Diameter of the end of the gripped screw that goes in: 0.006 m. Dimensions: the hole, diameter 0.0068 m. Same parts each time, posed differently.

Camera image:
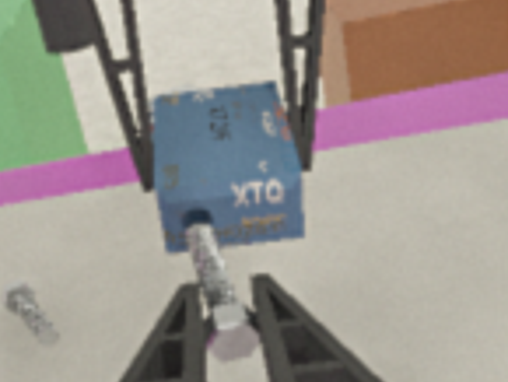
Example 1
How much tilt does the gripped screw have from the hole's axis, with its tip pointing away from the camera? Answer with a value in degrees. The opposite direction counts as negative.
+1
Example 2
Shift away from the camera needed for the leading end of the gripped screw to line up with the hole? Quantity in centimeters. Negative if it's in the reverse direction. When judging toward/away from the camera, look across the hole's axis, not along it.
+0.02
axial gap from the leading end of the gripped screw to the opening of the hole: 0.45 cm

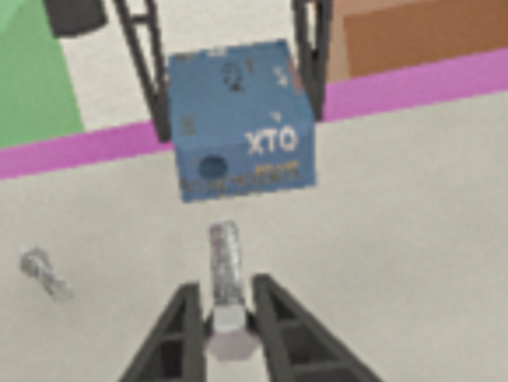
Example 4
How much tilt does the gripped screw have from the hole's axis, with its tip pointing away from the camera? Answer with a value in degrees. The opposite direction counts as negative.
-1
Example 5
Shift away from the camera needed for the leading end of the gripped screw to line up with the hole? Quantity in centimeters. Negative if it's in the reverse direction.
-0.45
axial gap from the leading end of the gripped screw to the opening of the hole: 1.50 cm

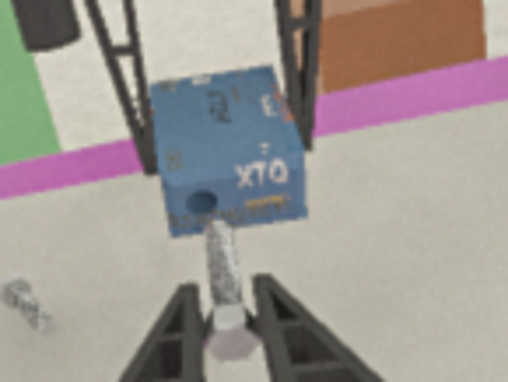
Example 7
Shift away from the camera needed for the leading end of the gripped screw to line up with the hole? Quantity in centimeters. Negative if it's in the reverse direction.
-0.24
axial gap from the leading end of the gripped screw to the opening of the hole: 0.68 cm

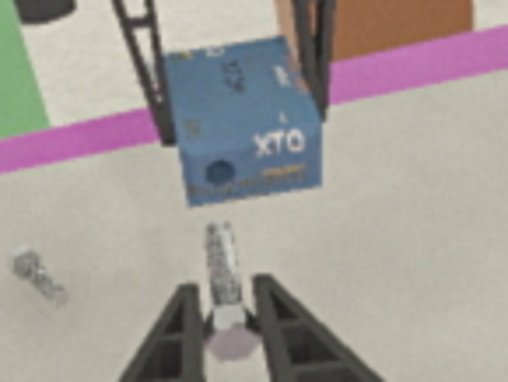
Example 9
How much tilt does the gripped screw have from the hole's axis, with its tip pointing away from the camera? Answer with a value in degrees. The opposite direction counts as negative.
+2
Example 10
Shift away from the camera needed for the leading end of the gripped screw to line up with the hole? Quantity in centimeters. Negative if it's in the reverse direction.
-0.47
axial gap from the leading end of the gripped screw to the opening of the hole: 1.25 cm

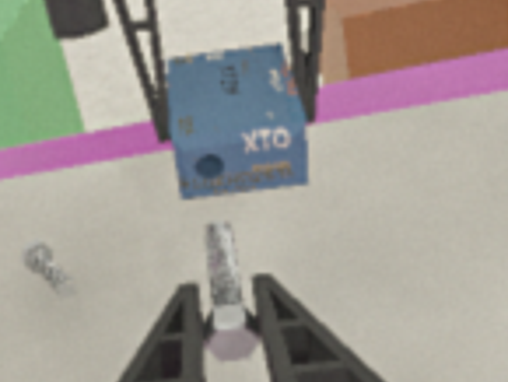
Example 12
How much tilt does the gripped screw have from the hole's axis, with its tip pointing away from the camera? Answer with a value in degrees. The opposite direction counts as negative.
0
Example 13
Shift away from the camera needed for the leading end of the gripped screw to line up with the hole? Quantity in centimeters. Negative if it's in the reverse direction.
0.00
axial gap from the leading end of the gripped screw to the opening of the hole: 2.25 cm

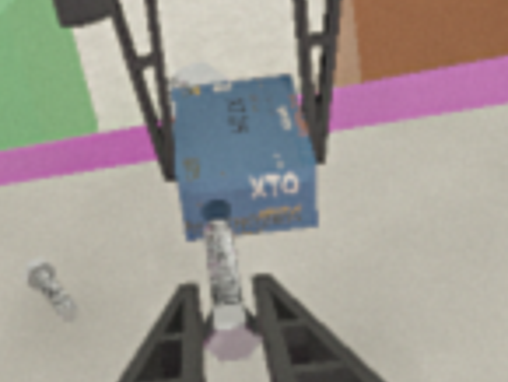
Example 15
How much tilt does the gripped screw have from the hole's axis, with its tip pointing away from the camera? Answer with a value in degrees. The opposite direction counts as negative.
+2
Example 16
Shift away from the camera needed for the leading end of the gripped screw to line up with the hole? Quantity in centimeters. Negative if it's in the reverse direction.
+0.55
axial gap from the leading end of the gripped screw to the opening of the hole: 1.22 cm

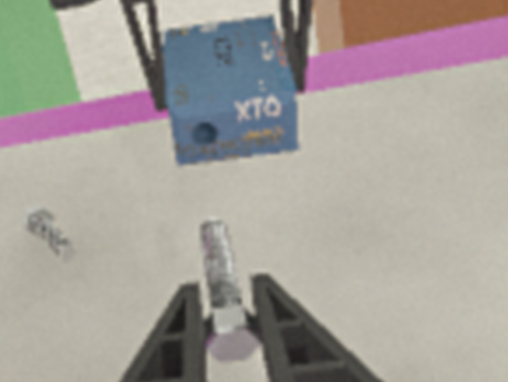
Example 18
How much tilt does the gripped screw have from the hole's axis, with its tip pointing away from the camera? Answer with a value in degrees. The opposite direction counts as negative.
0
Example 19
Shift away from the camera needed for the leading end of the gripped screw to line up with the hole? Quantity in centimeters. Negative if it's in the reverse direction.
+0.12
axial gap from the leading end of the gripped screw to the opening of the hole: 3.48 cm

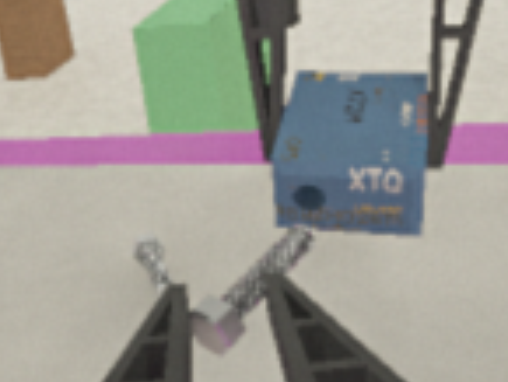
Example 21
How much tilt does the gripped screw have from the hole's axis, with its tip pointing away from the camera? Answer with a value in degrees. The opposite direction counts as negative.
-8
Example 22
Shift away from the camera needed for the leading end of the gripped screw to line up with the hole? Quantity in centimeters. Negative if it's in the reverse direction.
-0.18
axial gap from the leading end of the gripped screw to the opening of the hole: 0.99 cm
